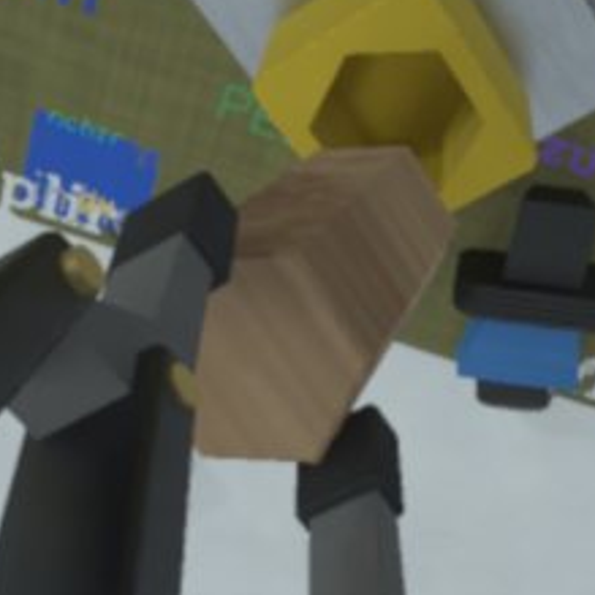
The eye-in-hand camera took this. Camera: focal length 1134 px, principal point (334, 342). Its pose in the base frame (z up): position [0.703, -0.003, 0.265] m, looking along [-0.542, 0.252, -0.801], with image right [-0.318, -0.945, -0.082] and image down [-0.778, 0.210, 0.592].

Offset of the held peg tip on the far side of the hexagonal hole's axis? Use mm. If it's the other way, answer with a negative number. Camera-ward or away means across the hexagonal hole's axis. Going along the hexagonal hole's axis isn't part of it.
5.3
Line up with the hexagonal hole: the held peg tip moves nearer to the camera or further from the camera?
Nearer
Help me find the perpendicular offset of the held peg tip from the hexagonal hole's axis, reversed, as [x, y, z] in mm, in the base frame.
[3.6, -5.2, 0.0]
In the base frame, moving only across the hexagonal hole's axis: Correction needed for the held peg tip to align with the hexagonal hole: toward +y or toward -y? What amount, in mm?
-y, 5.2 mm
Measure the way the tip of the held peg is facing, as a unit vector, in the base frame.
[-0.30, -0.09, -0.95]
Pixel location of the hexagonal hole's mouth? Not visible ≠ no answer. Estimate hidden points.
(395, 125)
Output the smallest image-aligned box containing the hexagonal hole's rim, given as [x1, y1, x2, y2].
[312, 50, 479, 194]
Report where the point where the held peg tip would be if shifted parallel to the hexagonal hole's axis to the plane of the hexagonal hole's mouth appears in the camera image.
(377, 146)
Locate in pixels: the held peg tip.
(368, 225)
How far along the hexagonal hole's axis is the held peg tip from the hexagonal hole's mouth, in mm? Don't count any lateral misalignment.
34.3 mm
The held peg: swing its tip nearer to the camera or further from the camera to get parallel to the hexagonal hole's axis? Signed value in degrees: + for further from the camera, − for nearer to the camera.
-14
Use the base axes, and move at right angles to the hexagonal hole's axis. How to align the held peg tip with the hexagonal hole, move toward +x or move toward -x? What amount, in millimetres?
+x, 3.6 mm
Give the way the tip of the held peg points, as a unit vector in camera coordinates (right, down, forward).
[0.26, -0.35, 0.90]
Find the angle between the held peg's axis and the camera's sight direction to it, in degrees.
20°
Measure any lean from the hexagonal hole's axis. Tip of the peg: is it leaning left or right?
Right.
